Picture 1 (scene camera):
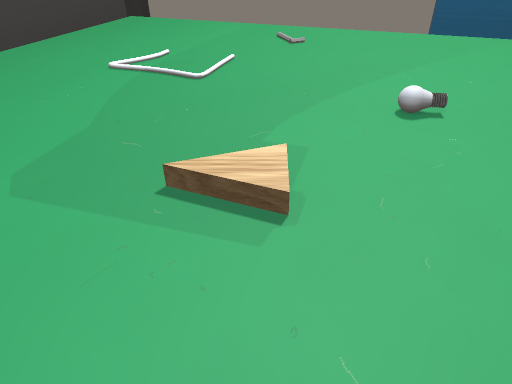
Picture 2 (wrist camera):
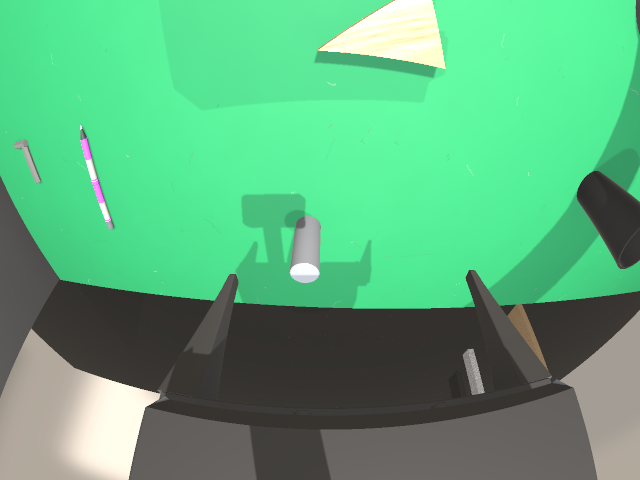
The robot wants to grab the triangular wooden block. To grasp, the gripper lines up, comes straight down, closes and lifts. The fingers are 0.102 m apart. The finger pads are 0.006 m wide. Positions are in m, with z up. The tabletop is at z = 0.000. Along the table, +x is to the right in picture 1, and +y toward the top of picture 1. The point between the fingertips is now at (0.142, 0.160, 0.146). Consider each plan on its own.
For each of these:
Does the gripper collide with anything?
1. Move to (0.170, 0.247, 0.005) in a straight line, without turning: Yes
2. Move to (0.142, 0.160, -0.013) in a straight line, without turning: Yes
